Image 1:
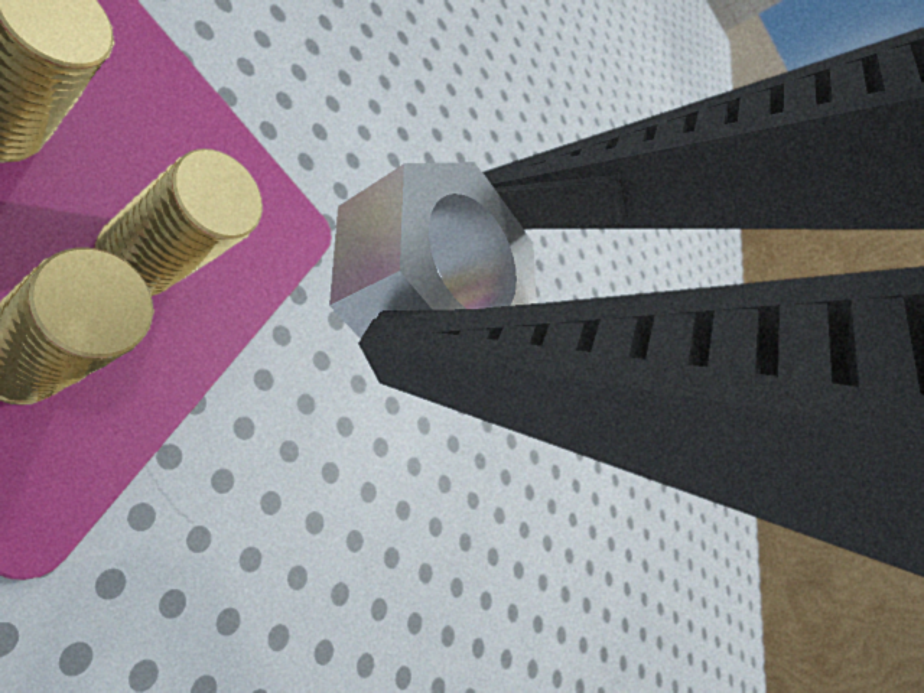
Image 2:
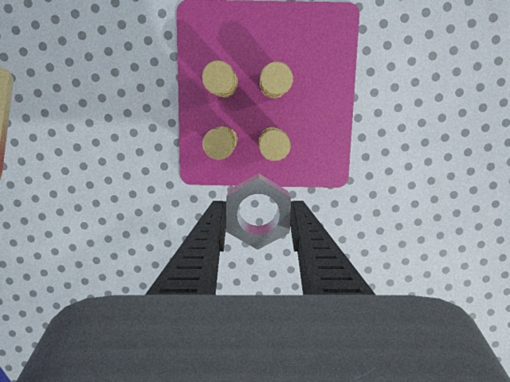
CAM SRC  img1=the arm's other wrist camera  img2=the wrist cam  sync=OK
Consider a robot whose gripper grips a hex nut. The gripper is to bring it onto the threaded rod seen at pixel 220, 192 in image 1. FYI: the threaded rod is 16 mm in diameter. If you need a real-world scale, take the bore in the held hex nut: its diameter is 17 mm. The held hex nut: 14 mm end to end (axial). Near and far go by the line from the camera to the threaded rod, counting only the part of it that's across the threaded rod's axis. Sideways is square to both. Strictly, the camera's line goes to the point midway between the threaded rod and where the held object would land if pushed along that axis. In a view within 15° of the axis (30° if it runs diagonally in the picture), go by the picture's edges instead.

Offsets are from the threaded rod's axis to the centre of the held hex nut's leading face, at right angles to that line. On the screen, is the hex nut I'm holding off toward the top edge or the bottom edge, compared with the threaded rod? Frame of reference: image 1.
bottom
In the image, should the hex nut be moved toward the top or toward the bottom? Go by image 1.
Top
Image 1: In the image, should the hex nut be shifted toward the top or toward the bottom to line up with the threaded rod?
Toward the top
